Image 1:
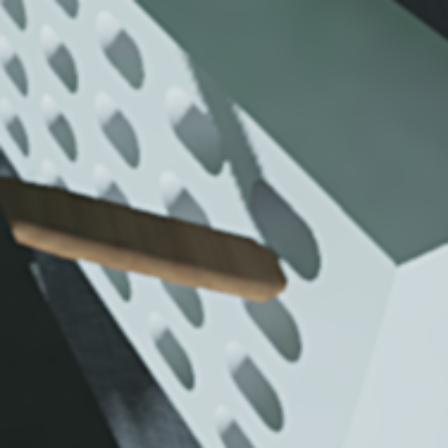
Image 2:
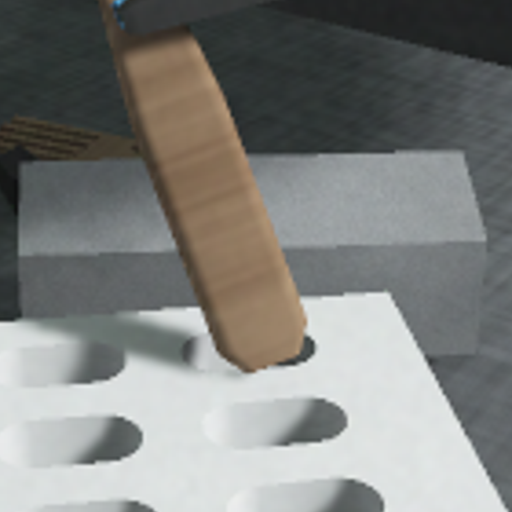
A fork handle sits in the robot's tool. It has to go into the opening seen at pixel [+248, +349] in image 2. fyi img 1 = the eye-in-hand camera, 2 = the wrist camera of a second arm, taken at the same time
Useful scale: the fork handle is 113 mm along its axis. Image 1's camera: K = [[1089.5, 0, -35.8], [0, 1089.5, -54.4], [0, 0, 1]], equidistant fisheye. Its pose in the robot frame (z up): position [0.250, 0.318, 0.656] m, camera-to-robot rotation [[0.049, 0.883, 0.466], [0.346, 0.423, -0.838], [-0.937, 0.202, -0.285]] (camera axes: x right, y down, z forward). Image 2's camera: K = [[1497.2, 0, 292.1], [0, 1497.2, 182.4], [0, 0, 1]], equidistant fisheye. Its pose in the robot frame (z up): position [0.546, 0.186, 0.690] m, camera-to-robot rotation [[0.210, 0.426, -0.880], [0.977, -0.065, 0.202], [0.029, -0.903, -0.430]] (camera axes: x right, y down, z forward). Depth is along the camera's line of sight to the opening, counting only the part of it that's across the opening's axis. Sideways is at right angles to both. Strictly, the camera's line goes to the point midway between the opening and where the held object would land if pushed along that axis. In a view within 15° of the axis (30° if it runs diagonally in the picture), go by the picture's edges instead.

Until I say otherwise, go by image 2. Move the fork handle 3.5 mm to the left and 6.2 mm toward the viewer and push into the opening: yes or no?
No. That move goes the wrong way. Tilt the fork handle's rear end 21.9 degrees to the right and 21.4 degrees toward the viewer, pivoting on its leading end. Twist it 2.9 degrees clockwise, as seen from its rear end. Move the fork handle 3.5 mm to the left and 6.2 mm away from the viewer. Then push it straight in.
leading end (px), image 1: (277, 273)
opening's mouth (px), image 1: (284, 230)
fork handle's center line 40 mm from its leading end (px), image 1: (41, 215)
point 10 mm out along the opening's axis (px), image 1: (229, 250)
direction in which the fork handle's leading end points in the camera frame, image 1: [0.93, 0.31, 0.19]
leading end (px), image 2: (273, 363)
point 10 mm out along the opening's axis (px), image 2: (250, 289)
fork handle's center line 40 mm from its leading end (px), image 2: (172, 97)
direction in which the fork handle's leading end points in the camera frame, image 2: [0.35, 0.93, 0.07]
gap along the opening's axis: 1.6 mm
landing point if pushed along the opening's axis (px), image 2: (272, 372)
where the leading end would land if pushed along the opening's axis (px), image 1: (286, 270)
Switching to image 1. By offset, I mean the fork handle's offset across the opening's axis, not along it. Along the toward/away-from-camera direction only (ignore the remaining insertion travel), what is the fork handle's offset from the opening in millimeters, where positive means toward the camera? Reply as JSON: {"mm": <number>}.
{"mm": -3.9}
